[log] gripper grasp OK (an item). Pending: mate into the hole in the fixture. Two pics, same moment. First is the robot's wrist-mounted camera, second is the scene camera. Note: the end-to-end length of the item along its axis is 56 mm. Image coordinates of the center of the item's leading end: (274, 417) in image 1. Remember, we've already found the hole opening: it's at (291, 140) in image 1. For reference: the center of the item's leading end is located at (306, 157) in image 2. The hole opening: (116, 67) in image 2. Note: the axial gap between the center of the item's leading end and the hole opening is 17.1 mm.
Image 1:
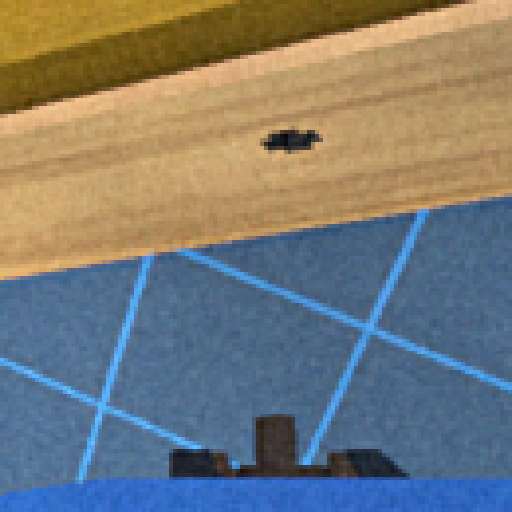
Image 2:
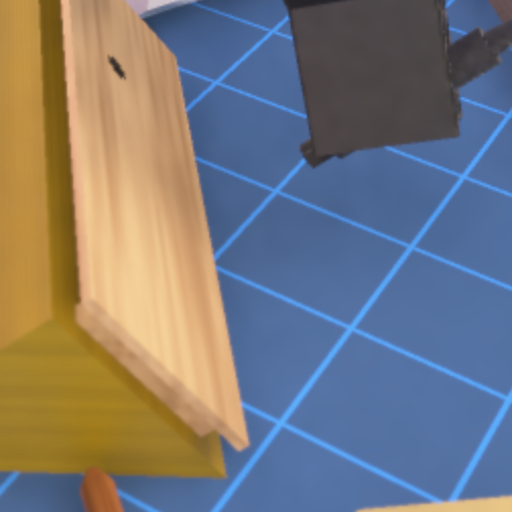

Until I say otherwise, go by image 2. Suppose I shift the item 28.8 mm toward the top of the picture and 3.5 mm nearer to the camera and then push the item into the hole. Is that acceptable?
No. Twist the item 22 degrees anticlockwise, as seen from its back end. Then make that move, and push it straight in.
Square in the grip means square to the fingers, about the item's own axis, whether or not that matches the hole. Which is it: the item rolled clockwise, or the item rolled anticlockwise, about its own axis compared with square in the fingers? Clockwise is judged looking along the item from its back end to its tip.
Anticlockwise
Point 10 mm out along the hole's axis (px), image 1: (295, 264)
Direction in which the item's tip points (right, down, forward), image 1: [0.00, -0.98, 0.19]
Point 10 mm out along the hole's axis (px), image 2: (166, 33)
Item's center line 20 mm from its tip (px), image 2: (415, 90)
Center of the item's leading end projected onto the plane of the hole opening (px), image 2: (218, 210)
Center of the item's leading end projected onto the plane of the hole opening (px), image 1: (269, 250)
